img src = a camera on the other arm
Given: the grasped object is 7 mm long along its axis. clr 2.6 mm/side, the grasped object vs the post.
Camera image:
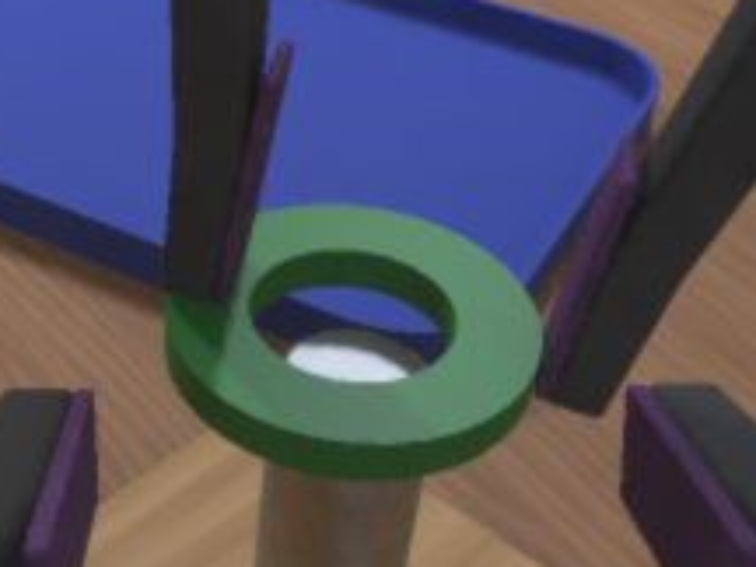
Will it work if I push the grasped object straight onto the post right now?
Yes. It's lined up and straight, so guide it straight on.
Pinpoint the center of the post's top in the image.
[356, 374]
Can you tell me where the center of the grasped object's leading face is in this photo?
[347, 349]
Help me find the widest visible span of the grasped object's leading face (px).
370 px
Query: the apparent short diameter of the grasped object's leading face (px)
237 px
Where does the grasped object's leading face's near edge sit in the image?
[328, 479]
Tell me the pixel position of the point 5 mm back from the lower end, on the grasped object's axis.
[351, 322]
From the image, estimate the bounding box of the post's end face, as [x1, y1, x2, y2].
[287, 329, 426, 421]
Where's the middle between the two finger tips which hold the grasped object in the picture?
[384, 326]
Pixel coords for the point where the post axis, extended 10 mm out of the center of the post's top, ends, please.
[364, 319]
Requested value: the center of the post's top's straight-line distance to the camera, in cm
20.7 cm
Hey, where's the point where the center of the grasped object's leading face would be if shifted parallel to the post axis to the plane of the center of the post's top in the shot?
[345, 367]
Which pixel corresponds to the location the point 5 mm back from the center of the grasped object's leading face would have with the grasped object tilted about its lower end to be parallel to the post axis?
[351, 322]
